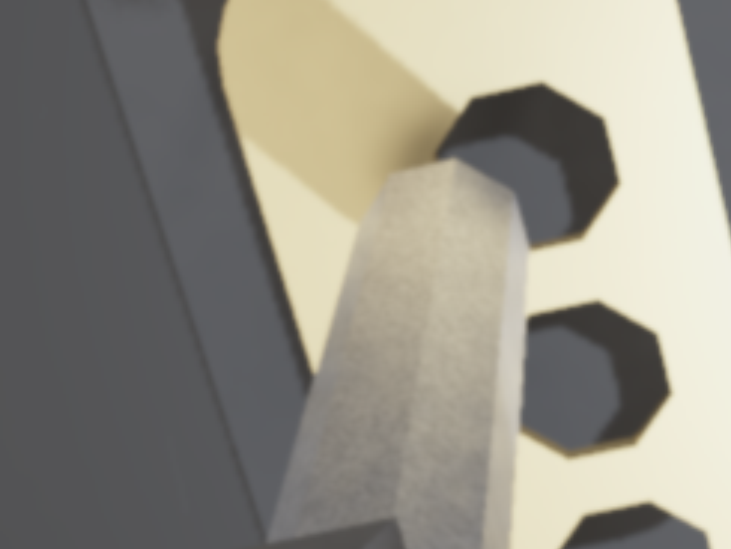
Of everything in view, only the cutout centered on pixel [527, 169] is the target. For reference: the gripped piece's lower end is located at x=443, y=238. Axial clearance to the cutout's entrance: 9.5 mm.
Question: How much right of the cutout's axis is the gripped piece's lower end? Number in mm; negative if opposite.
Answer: -8.7

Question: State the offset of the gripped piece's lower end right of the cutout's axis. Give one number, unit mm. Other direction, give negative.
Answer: -8.7

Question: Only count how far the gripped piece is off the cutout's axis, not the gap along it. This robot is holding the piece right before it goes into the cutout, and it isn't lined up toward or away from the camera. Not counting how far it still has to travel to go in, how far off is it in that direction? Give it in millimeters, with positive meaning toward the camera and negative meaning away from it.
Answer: -5.7 mm

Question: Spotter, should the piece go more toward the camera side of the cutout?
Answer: Yes
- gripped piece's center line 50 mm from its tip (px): x=402, y=477
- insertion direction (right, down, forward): [0.00, -0.30, 0.95]
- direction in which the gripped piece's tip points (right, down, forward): [0.00, -0.30, 0.95]
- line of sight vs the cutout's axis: 22 deg
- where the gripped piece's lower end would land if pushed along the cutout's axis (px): x=449, y=205
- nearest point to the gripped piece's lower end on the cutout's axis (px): x=525, y=201
